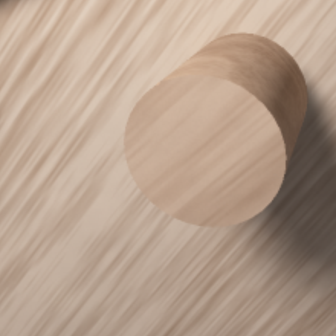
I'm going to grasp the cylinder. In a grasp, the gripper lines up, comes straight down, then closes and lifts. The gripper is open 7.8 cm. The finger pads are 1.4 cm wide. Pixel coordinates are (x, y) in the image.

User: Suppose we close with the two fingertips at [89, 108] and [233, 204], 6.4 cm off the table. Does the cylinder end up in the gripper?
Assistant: No.
